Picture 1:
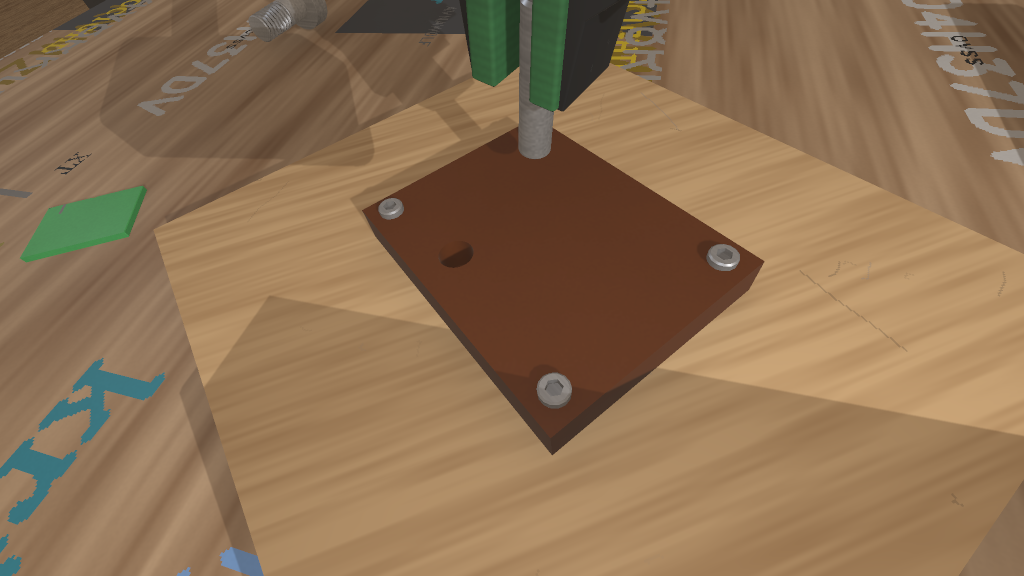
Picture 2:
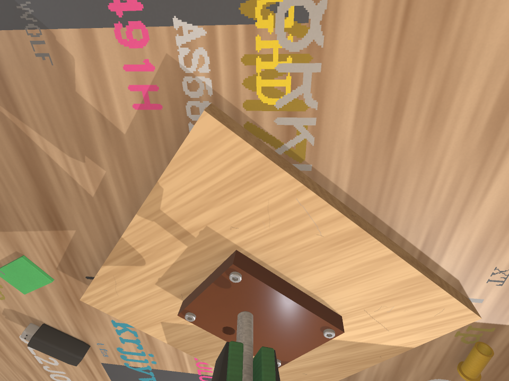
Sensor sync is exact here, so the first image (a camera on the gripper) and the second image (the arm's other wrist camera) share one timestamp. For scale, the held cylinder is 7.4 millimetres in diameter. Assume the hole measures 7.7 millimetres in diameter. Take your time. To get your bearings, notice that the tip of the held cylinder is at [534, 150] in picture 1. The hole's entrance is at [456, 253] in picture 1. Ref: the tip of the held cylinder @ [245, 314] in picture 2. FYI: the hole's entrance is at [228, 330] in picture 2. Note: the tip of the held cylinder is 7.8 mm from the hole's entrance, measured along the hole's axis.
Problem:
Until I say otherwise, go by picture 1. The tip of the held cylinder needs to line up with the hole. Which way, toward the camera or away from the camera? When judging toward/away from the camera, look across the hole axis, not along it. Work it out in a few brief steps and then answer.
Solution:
Picture 1: tip at [534, 150], hole at [456, 253]
Picture 2: tip at [245, 314], hole at [228, 330]
Let g be the gap along the axis, d the offset away from picture 1's camera, and s the offset to the right in picture 1
s ≈ 21.2 mm
In picture 1 it looks 17.6 mm out along the axis: 0.68 g + 0.72 d - 0.12 s = 17.6
In picture 2 it looks -8.1 mm out along the axis: 0.86 g - 0.43 d - 0.28 s = -8.1
Solving: g = 7.8 mm, d = 20.6 mm
Answer: toward
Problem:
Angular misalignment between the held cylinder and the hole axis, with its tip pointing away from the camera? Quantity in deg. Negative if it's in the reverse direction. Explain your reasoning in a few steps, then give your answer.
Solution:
Tip at [534, 150]
10 mm back along its center line: [536, 112]
If it were straight, that would be at [531, 110]
The difference has a component of 2.5 px toward the camera
At about 2.69 px/mm, that's 2.5 / 2.69 = 0.9 mm
Its rear end leans asin(0.9 / 10) = 5° that way, so its tip points away from the camera
Answer: 5
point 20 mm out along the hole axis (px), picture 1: [433, 180]
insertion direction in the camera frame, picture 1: [0.10, 0.60, 0.80]
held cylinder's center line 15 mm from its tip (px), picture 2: [244, 347]
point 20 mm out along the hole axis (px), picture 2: [220, 368]
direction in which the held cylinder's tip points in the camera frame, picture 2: [0.00, -0.56, 0.83]
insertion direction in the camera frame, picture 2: [0.12, -0.52, 0.85]
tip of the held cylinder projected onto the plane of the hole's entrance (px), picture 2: [247, 300]
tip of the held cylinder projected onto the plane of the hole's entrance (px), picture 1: [536, 177]
